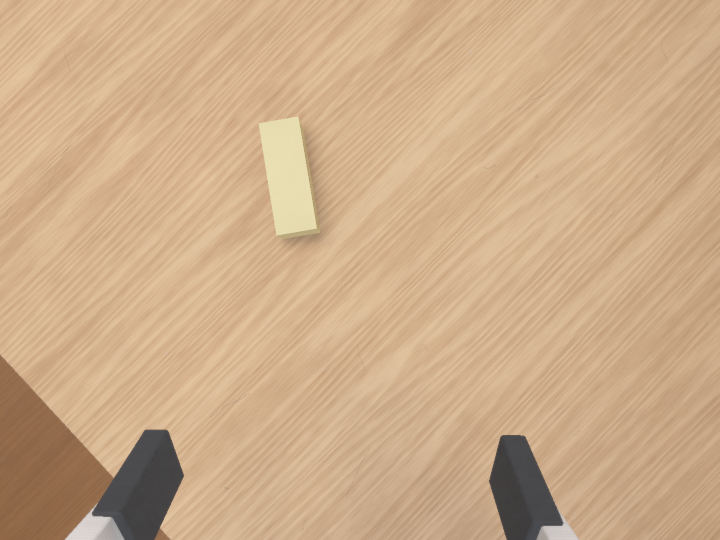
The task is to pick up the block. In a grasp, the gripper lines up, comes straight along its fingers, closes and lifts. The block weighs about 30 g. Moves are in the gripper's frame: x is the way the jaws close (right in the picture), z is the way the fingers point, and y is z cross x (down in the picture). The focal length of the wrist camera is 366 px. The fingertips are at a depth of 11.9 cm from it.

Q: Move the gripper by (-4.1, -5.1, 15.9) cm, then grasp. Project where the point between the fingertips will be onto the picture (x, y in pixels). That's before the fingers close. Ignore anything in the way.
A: (288, 180)

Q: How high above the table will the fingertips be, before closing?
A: 1.2 cm

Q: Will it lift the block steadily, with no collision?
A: Yes.

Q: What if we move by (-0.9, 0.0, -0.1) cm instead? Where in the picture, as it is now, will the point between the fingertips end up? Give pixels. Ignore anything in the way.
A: (307, 457)

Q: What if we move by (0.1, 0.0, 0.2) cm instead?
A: (337, 450)

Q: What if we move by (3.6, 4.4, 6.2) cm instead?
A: (415, 405)

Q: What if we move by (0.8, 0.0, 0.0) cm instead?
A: (357, 456)

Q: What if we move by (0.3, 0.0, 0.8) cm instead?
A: (344, 434)

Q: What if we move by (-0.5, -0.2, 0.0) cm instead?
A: (319, 452)

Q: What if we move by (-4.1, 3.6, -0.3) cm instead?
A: (223, 527)
